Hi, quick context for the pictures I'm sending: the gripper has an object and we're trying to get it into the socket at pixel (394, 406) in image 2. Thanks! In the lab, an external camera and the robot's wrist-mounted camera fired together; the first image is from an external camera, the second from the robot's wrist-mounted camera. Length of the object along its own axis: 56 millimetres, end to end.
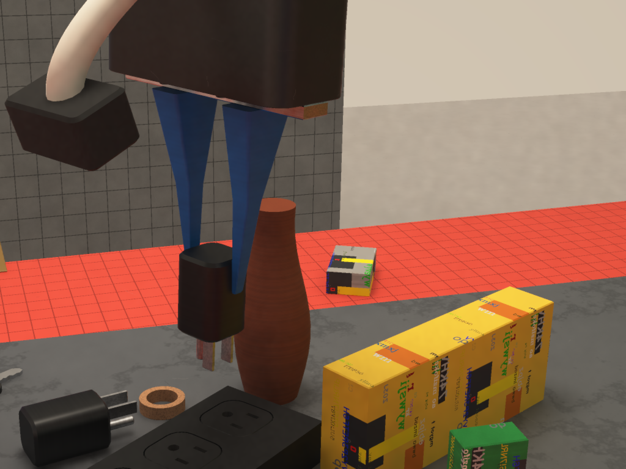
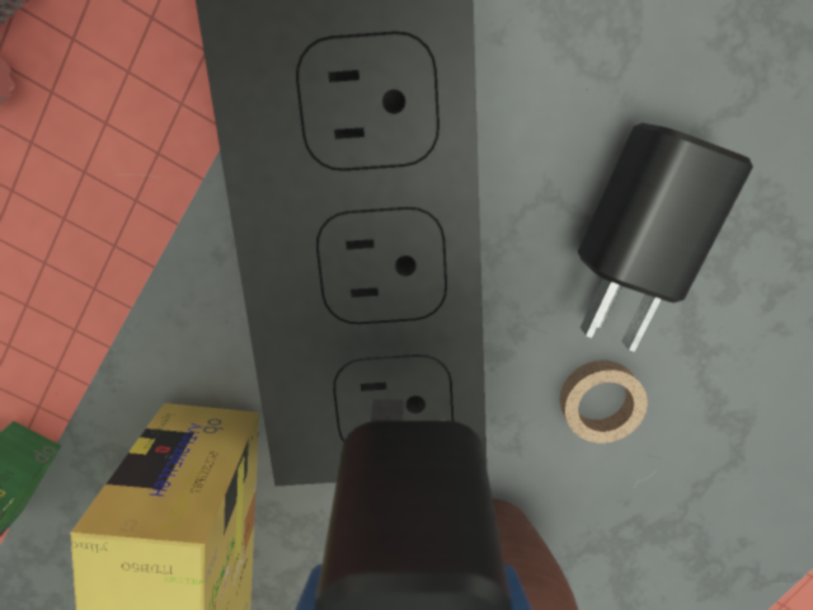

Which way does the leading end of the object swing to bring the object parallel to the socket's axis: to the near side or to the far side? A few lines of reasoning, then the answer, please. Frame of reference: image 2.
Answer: If it were straight, the object would be seen about 31° from end-on
It's seen about 33° from end-on
Its tail end leans 33 - 31 = 2° to the far side, so its leading end points to the near side
=> Far side
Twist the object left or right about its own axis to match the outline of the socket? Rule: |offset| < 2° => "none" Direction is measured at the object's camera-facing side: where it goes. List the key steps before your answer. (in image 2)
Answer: Across its leading end, its midline runs from (374, 427) to (450, 427)
Matched to the socket, that would run from (374, 429) to (450, 425)
So it's rolled about 3° right
=> Left
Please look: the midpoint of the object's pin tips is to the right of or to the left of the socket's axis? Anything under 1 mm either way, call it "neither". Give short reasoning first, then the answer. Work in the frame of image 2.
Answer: Leading end at (412, 427), socket at (394, 406)
Gap along the axis ≈ 34.9 mm
Pushed straight in, it lands at (409, 359)
Its miss has a component of 16.2 px right
Scale that way ≈ 3.69 px/mm
Offset = 16.2 / 3.69 = 4.4 mm
=> Right
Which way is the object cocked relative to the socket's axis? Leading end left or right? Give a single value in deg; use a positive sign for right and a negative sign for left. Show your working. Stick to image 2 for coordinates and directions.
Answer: Leading end at (412, 427)
30 mm back along its center line: (413, 524)
If it were straight, that would be at (416, 519)
The difference has a component of 3.4 px left
At about 5.86 px/mm, that's 3.4 / 5.86 = 0.6 mm
Its tail end leans asin(0.6 / 30) = 1° that way, so its leading end points right
=> 1
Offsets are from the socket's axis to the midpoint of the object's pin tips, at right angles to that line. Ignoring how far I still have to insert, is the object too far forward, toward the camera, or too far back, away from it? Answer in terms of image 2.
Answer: It's too far forward.
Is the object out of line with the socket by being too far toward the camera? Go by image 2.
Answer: Yes
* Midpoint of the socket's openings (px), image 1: (236, 417)
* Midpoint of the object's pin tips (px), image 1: (209, 361)
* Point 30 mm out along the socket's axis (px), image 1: (236, 363)
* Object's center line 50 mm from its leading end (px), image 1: (213, 264)
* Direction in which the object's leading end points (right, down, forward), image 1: [-0.06, 0.94, 0.32]
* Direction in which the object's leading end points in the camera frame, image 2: [0.01, -0.37, 0.93]
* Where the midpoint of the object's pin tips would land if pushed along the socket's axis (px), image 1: (210, 425)
